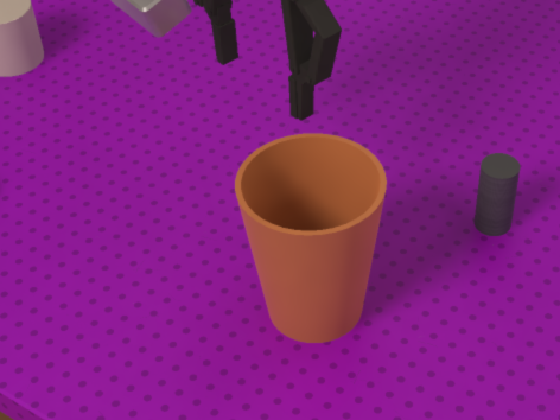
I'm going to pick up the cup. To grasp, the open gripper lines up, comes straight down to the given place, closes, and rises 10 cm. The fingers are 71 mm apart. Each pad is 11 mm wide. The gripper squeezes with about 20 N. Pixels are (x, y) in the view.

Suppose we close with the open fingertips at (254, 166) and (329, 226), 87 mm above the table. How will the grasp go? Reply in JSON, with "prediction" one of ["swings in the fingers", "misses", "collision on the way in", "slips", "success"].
{"prediction": "success"}
